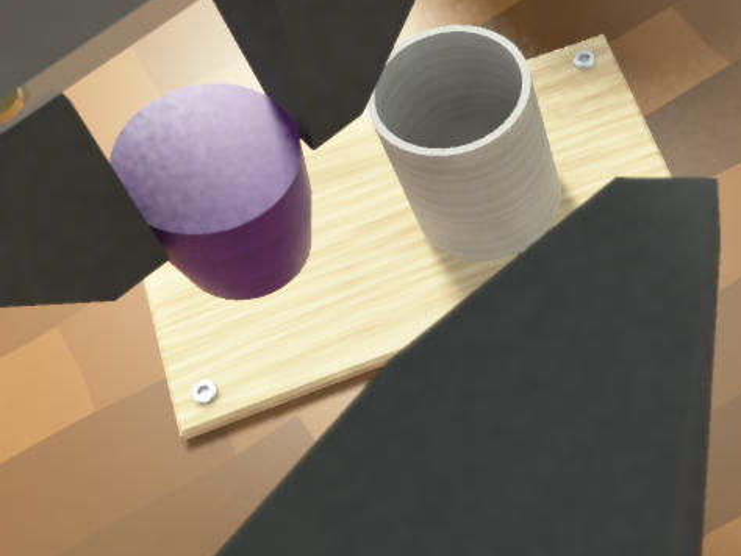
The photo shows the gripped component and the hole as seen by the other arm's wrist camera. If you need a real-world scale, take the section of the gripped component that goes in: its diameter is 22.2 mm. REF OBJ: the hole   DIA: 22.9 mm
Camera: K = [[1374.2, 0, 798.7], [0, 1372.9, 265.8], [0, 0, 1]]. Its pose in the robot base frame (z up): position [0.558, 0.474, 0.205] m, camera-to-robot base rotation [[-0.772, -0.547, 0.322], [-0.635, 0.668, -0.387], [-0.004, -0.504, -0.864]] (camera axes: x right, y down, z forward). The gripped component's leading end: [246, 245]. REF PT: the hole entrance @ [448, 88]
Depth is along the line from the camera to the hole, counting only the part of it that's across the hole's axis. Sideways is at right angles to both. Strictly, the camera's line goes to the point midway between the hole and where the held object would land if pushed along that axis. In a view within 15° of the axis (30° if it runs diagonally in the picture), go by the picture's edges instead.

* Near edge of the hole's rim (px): [477, 140]
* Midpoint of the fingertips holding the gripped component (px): [226, 188]
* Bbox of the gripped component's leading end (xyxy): [180, 192, 311, 300]
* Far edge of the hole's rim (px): [420, 39]
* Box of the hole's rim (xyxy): [374, 31, 522, 148]
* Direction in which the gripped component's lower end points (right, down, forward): [-0.12, 0.49, 0.87]
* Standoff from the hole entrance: 1 mm
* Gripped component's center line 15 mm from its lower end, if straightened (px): [207, 187]
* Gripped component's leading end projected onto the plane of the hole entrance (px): [249, 249]
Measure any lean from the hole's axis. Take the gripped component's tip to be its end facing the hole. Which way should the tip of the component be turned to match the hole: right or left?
Right
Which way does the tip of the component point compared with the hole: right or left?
Left
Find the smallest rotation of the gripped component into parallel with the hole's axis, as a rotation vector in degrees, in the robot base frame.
[-4, 6, 0]
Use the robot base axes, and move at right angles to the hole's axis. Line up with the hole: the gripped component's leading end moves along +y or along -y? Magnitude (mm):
-y, 39 mm
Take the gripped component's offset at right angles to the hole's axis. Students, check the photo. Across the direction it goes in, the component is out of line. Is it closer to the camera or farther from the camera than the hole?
Closer
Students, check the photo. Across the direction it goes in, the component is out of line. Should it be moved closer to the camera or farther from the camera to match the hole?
Farther
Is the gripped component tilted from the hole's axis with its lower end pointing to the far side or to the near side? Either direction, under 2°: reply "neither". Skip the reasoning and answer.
Far side
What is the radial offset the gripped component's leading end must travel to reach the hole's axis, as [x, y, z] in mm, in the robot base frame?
[-0.8, -38.5, 0.0]
